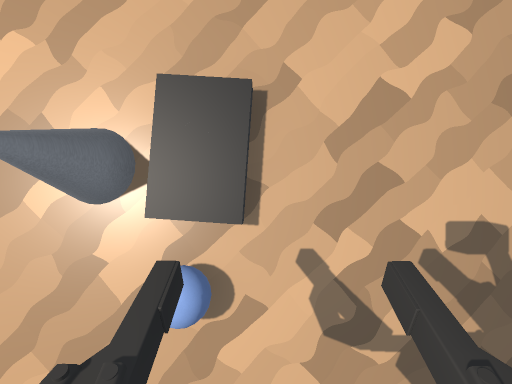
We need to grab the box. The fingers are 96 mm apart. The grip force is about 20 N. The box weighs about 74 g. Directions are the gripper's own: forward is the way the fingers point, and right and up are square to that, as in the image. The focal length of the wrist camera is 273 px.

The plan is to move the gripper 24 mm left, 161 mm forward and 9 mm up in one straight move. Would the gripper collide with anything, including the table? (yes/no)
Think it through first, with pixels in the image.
Path of the gripper's tip: [282, 273] to [247, 147]
Height above the table: 138 mm to 3 mm
After 132 mm, a finger hits the box at [186, 168].
Answer: yes
